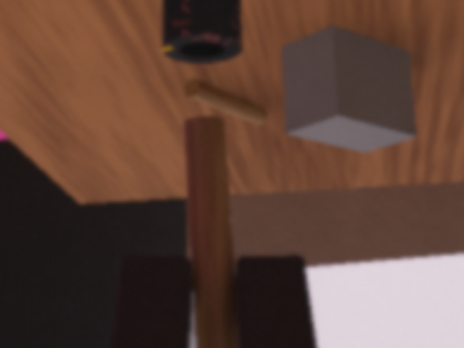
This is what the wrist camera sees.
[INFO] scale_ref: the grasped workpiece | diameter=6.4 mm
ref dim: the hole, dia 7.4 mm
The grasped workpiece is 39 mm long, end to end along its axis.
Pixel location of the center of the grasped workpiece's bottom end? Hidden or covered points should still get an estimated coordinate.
[204, 123]
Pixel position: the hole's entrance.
[202, 49]
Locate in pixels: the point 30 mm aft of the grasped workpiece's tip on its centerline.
[215, 317]
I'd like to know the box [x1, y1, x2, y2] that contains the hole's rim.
[179, 41, 226, 58]
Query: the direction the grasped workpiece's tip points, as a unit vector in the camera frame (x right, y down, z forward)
[-0.05, -0.92, 0.38]
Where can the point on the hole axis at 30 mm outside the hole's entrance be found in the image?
[207, 237]
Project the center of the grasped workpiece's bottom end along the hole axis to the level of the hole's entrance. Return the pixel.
[202, 49]
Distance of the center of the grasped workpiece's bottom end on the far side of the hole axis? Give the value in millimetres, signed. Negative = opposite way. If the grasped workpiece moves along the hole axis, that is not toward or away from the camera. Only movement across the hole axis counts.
-0.1
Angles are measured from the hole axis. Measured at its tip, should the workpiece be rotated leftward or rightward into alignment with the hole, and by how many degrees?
Rightward, 2°
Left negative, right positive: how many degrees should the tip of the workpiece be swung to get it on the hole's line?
2°
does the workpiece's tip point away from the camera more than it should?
yes
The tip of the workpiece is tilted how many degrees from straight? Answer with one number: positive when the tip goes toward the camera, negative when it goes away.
-3°
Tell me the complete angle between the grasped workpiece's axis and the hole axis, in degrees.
4°
